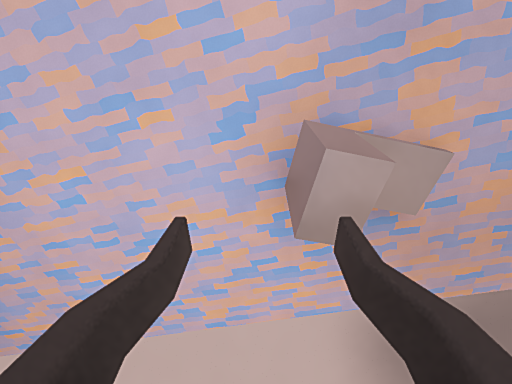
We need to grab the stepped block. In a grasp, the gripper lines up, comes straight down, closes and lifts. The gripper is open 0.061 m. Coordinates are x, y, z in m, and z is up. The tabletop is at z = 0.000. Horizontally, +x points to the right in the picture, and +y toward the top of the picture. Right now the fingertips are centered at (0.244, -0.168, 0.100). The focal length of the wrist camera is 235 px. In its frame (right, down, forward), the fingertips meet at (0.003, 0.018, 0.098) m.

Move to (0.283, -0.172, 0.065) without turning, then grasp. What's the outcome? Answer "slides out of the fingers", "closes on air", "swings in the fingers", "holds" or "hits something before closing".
holds

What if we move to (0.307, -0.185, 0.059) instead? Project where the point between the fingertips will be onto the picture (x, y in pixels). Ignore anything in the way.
(367, 214)

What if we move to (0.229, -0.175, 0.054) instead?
(237, 194)
